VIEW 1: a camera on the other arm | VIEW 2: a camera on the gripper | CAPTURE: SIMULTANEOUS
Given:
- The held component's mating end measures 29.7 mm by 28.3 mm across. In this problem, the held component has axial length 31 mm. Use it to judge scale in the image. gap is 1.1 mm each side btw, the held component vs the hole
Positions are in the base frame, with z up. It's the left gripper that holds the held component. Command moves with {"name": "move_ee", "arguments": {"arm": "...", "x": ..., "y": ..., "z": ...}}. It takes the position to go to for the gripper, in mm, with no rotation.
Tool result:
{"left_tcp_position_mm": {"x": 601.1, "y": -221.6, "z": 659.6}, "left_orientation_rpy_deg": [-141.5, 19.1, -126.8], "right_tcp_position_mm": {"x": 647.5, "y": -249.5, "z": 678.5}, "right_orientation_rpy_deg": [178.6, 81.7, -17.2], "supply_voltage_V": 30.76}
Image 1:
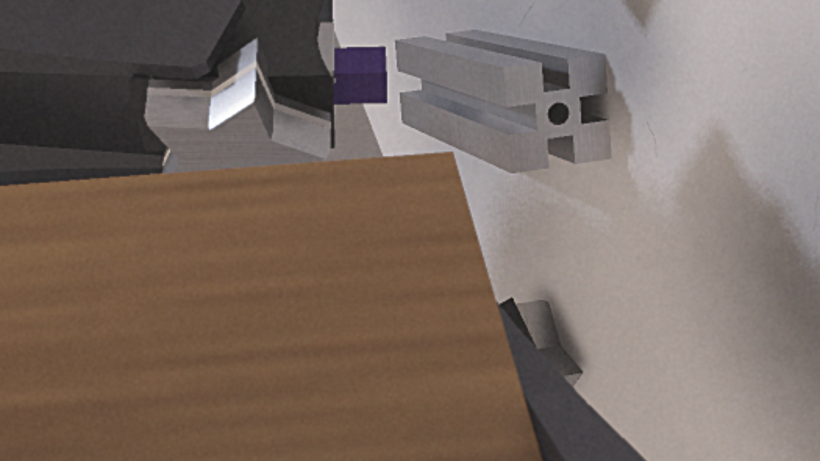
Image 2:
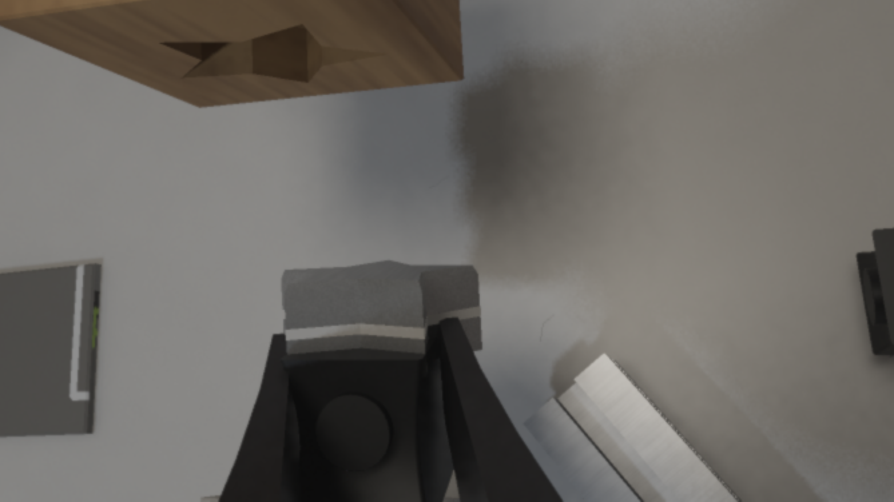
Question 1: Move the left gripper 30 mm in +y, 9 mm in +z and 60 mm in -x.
{"name": "move_ee", "arguments": {"arm": "left", "x": 541.1, "y": -191.6, "z": 668.6}}
